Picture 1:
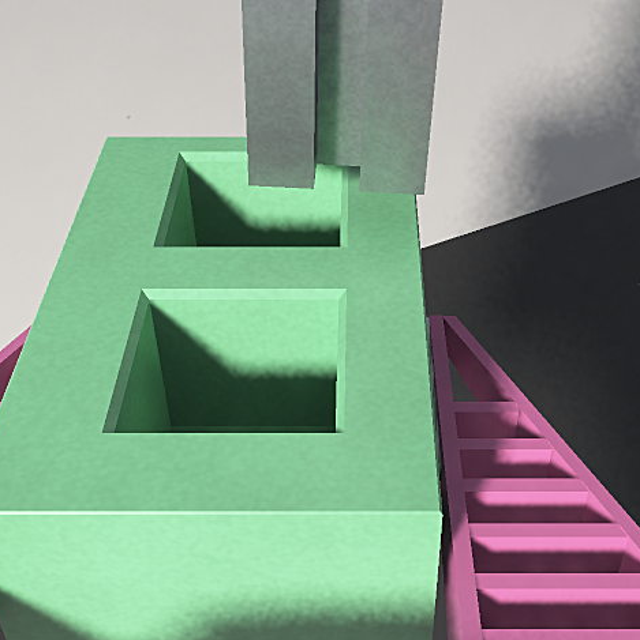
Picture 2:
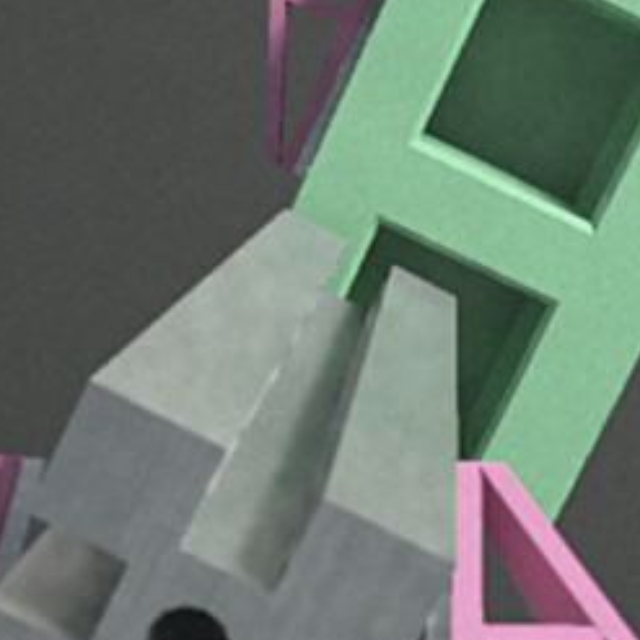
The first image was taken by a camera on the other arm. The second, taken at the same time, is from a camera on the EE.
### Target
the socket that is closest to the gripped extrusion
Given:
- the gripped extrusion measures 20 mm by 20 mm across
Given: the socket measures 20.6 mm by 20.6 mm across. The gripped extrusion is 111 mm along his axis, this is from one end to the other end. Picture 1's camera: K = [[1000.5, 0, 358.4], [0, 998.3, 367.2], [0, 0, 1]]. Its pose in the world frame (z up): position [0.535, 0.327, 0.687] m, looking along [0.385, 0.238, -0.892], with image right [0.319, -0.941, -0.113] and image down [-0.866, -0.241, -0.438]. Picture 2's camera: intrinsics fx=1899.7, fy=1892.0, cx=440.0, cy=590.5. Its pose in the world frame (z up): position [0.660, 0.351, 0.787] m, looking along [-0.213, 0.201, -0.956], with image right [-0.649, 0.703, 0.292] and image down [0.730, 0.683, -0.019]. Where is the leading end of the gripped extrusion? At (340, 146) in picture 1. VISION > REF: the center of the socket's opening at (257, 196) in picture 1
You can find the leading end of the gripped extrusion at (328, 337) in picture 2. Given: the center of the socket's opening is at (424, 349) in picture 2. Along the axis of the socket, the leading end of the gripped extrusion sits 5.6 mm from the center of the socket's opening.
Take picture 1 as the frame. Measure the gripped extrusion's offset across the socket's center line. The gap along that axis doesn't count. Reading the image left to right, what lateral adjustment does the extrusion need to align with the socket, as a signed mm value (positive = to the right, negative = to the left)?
-10.4 mm
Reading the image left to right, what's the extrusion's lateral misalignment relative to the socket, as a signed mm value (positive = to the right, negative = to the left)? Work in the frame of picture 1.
+10.4 mm
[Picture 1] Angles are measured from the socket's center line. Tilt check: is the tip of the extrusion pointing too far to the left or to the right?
left
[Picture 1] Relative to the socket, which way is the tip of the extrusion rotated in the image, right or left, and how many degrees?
Left, 2 degrees
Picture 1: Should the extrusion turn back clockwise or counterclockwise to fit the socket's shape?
counterclockwise
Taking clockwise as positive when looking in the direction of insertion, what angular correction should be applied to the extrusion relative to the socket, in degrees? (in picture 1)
-2°
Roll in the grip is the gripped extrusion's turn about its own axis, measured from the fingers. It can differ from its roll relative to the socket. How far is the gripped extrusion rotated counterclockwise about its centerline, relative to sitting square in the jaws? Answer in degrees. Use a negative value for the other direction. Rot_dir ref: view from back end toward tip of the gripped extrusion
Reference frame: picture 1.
-27
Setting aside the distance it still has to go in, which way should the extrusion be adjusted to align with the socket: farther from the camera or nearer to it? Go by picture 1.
Nearer
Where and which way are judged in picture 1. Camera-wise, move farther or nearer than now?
Nearer
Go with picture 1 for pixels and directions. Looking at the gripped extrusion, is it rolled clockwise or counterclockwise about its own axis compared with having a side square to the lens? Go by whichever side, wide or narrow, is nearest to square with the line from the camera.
Clockwise
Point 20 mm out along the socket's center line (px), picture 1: (245, 39)
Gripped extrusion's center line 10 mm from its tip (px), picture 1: (343, 68)
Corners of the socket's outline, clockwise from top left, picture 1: (184, 155), (342, 155), (339, 243), (161, 243)
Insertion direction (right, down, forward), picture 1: [0.00, 0.76, 0.65]
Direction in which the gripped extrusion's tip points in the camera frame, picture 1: [-0.04, 0.75, 0.66]
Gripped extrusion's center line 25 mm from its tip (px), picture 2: (311, 374)
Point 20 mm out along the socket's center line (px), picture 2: (427, 384)
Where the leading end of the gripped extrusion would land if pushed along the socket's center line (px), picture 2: (330, 328)
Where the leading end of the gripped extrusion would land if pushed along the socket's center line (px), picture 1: (341, 186)
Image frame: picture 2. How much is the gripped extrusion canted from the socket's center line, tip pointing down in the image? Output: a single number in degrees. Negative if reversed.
2
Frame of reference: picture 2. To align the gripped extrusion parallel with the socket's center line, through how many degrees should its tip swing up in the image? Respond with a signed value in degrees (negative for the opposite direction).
2
